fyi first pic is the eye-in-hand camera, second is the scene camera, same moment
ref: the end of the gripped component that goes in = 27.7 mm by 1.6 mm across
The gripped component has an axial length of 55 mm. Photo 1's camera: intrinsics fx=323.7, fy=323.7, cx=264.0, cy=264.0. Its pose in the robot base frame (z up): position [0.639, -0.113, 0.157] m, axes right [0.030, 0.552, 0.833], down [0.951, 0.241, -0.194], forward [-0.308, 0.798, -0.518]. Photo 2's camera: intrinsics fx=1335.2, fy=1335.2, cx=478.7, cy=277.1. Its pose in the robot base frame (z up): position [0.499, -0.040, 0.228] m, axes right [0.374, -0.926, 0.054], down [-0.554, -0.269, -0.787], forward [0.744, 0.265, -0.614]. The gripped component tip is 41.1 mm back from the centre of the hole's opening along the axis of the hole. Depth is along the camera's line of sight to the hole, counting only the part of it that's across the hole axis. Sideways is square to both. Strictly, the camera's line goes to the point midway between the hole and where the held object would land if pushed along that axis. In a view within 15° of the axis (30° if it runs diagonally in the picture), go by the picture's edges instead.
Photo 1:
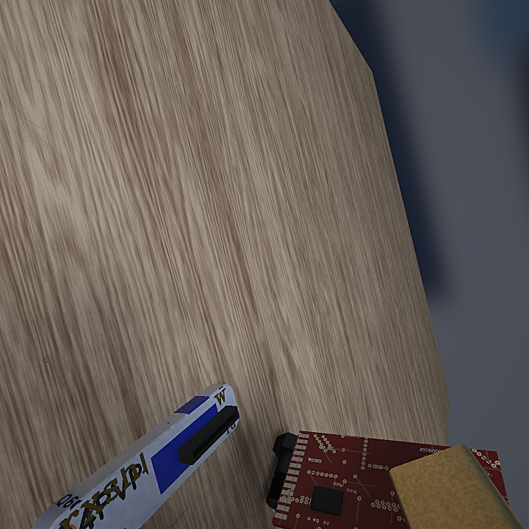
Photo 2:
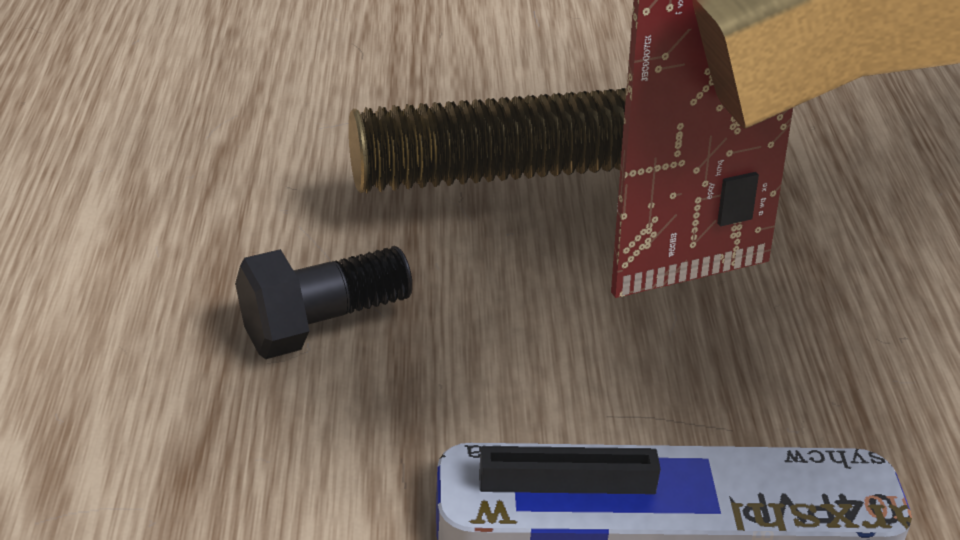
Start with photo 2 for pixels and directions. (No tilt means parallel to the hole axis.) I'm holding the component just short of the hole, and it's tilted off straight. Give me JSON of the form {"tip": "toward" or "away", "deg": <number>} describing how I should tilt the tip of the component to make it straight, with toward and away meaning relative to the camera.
{"tip": "away", "deg": 3}

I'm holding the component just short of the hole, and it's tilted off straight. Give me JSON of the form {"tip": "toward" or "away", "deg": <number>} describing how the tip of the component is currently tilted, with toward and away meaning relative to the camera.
{"tip": "toward", "deg": 3}

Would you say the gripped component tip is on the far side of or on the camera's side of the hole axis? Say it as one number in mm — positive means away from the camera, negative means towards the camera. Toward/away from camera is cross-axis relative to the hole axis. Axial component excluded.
+3.3

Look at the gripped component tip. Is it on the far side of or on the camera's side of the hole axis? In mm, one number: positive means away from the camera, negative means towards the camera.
+3.3

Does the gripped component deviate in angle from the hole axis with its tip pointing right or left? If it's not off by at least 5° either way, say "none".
none

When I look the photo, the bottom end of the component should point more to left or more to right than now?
left

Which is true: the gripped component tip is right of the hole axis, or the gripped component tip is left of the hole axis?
Right

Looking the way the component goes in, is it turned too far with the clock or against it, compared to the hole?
Against it

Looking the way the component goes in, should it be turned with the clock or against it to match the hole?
With it
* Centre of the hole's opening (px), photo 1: (216, 432)
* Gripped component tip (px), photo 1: (287, 472)
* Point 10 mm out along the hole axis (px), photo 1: (235, 434)
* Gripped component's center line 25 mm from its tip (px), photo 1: (371, 487)
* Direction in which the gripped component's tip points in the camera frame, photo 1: [-0.87, 0.15, 0.48]
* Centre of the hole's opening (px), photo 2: (570, 458)
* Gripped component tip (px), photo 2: (691, 277)
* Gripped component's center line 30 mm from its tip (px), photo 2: (711, 109)
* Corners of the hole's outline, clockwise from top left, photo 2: (490, 452), (648, 454), (650, 463), (490, 461)
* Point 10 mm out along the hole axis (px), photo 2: (576, 417)
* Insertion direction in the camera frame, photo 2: [-0.05, 0.79, 0.61]
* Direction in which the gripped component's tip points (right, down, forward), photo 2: [-0.01, 0.82, 0.57]
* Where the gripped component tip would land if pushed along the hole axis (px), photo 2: (656, 459)
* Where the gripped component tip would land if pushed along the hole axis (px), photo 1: (190, 457)
